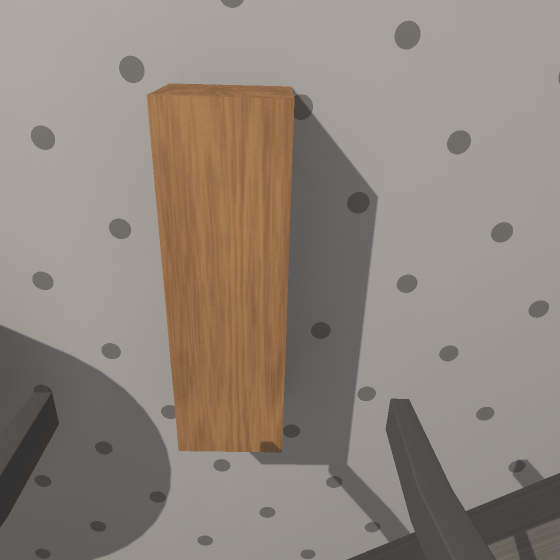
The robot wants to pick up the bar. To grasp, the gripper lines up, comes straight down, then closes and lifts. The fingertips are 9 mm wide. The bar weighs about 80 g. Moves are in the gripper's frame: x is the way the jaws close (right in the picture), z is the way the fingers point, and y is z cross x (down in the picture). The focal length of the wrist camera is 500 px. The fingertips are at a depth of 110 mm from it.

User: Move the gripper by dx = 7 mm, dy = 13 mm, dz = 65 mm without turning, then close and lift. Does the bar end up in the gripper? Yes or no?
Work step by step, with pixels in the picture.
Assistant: Open fingertips: (157, 311) and (367, 316)
Their height above the table: 13 mm
Way in: clear.
The fingers overlap it by 17 mm from their tips.
Width at the pads: 37 mm
Once gripped, the pads press on it head-on.
Weight: about 80 g
Center of mass: (230, 283), 13 mm horizontally from the middle of where it's gripped
The pads can hold that.
Answer: Yes

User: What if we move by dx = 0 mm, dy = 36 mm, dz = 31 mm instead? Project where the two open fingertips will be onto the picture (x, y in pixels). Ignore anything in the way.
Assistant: (116, 431) and (353, 435)

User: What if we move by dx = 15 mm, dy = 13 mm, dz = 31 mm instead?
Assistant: (157, 372) and (412, 377)

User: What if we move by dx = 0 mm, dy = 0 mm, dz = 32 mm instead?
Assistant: (101, 330) and (365, 335)
